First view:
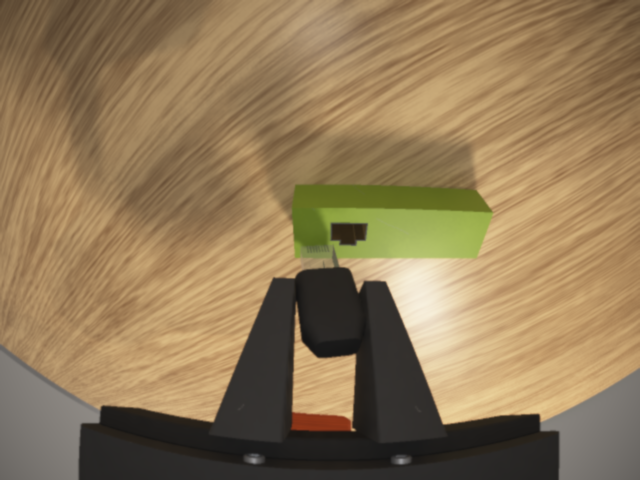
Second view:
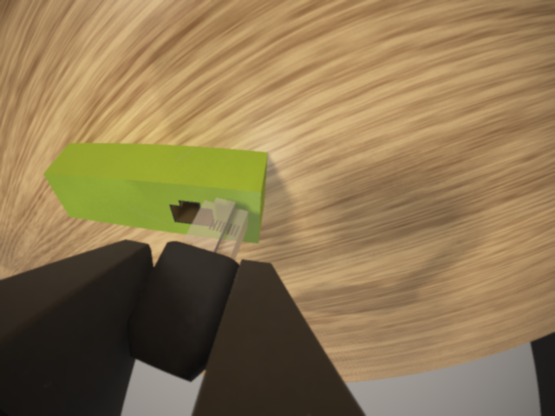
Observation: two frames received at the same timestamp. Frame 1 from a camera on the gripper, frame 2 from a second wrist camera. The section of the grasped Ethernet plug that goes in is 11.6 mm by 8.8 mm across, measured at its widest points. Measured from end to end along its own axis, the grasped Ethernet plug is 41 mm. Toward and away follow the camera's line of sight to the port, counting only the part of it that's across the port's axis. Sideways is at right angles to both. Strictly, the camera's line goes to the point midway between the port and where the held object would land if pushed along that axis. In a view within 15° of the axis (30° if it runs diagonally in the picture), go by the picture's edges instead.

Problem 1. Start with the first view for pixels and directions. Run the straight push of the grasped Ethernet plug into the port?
No. Swing the grasped Ethernet plug's rear end 9° to the left, pivoting on its leading end. Roll it 2° anticlockwise, as seen from its rear end. Move the grasped Ethernet plug 11.8 mm to the right and 6.1 mm nearer to the camera. Then slide it straight in.
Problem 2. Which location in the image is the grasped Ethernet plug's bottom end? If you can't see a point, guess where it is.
[316, 252]
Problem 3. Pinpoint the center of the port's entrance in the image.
[348, 232]
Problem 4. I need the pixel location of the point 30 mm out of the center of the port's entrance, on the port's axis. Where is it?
[355, 295]
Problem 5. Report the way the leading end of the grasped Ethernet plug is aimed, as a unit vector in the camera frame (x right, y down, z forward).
[-0.13, -0.61, 0.78]
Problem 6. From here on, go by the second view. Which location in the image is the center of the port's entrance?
[192, 215]
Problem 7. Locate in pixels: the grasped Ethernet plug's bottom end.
[226, 213]
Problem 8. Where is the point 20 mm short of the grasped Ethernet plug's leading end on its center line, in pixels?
[196, 280]
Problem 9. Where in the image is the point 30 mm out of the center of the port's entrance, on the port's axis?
[161, 312]
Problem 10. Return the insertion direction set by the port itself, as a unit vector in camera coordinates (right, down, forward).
[0.09, -0.75, 0.65]
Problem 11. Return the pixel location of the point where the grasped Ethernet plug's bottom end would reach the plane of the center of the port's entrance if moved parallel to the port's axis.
[229, 204]
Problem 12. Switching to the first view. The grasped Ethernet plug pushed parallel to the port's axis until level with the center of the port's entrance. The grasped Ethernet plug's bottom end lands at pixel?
[316, 246]
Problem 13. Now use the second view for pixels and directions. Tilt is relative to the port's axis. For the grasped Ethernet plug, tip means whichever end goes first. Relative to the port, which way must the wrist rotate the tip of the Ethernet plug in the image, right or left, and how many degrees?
Left, 8 degrees
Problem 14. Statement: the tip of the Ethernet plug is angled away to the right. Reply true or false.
true
